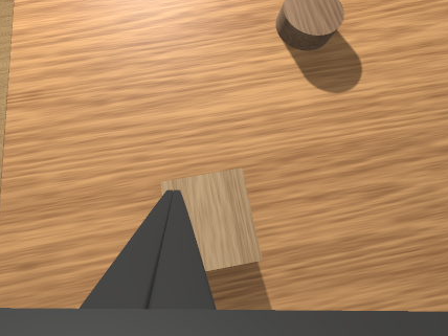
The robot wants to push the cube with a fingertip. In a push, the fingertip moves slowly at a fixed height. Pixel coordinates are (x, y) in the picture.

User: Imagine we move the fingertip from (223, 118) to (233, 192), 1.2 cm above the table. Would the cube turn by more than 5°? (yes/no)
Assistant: yes
